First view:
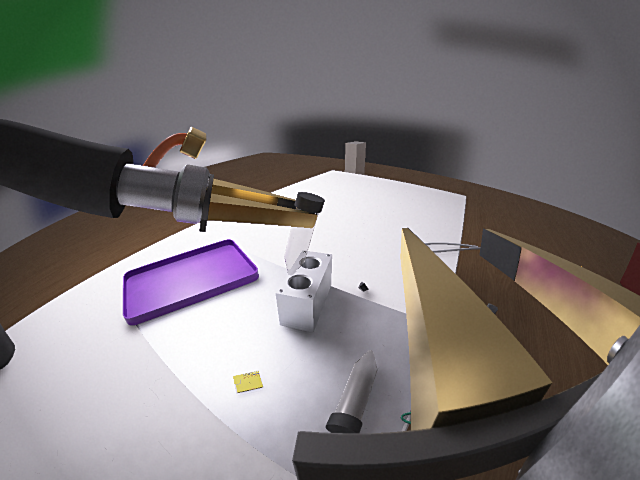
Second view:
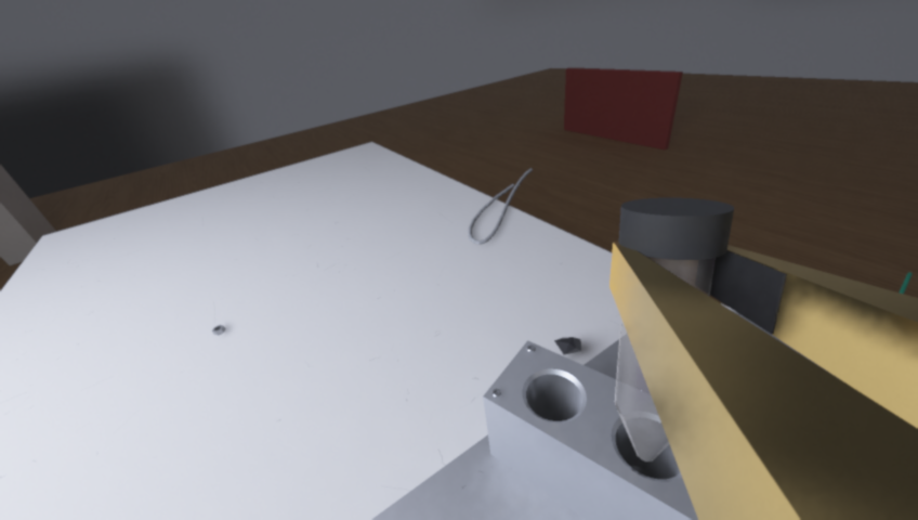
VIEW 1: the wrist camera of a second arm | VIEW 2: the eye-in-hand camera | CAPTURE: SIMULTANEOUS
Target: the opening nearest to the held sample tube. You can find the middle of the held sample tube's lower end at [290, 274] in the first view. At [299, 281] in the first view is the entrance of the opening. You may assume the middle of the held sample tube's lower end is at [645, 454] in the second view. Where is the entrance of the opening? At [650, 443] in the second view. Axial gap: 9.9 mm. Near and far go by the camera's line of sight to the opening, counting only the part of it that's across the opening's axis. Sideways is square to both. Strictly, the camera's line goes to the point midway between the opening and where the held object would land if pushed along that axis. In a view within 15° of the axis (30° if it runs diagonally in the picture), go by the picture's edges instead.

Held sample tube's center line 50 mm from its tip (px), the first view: [299, 240]
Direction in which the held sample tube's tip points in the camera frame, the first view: [-0.27, 0.88, 0.39]

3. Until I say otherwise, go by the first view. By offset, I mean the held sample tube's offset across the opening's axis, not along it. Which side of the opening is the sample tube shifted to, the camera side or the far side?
The far side, 4.5 mm.

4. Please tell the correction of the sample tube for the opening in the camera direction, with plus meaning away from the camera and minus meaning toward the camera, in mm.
-4.5 mm
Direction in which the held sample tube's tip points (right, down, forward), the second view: [0.07, 0.95, 0.31]
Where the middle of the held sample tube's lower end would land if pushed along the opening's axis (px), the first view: [290, 280]

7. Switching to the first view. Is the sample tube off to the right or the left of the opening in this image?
The left

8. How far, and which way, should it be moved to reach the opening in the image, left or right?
11.8 mm right
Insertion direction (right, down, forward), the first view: [0.00, 0.88, 0.47]
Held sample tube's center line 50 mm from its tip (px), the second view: [657, 353]
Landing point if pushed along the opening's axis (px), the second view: [641, 466]

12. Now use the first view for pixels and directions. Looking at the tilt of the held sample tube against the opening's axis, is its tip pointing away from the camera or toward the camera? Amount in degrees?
Toward, 2°

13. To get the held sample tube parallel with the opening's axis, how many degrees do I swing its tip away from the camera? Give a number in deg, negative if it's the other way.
2

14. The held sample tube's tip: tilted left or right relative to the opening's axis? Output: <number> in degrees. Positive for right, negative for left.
-16

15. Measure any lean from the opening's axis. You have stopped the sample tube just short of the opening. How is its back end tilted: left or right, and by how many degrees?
Right, 16°
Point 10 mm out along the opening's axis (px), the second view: [653, 431]
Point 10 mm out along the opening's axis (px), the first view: [299, 275]
